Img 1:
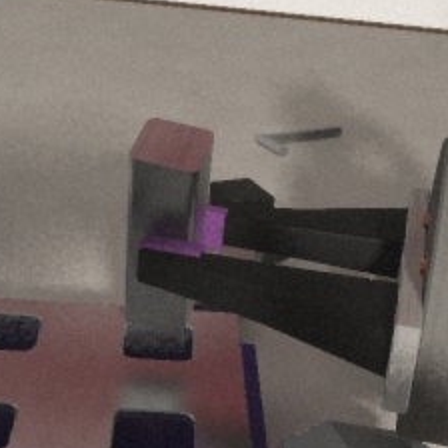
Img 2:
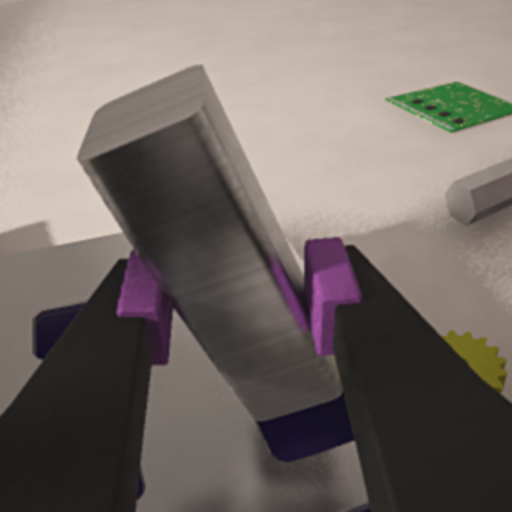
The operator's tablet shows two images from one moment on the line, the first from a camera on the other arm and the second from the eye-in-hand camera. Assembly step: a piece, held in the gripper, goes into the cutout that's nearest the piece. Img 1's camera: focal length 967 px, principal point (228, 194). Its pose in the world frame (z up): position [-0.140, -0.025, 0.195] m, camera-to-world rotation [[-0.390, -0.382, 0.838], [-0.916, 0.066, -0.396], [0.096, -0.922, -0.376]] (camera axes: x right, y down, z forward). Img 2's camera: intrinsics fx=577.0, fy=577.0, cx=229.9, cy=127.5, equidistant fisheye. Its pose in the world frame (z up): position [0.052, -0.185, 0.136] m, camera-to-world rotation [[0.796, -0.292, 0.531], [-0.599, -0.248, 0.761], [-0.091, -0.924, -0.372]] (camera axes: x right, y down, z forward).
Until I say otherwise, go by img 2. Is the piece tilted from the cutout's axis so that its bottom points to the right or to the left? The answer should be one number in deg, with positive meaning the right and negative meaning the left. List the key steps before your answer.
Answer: Bottom at (292, 373)
50 mm back along its center line: (183, 183)
If it were straight, that would be at (281, 149)
The difference has a component of 97.4 px to the left
At about 6.44 px/mm, that's 97.4 / 6.44 = 15.1 mm
Its top leans asin(15.1 / 50) = 18° that way, so its bottom points to the right
Final answer: 18

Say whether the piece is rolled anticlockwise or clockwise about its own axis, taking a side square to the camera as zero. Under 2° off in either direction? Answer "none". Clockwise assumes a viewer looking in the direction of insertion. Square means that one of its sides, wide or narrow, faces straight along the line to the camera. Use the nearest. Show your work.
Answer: Across its bottom, its midline runs from (248, 387) to (337, 358)
Square to the camera, that would run from (251, 396) to (333, 349)
So it's rolled about 16° clockwise
Final answer: clockwise

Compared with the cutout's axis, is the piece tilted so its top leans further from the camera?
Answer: no

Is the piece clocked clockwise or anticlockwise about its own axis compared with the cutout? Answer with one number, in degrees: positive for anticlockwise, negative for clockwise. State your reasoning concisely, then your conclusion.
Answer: Across its bottom, its midline runs from (248, 387) to (337, 358)
Matched to the cutout, that would run from (250, 395) to (333, 350)
So it's rolled about 15° clockwise
Final answer: -15
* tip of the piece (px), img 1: (160, 305)
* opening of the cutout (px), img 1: (158, 340)
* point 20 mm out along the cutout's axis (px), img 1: (163, 284)
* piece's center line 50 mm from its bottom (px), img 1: (169, 183)
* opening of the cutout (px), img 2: (307, 412)
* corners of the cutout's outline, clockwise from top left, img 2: (245, 393), (333, 366), (374, 431), (277, 465)
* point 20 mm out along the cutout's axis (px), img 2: (306, 349)
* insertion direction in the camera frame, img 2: [0.09, 0.92, 0.37]
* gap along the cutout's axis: 14.1 mm
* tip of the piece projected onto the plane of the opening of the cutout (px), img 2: (294, 416)
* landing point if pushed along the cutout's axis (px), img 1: (157, 345)
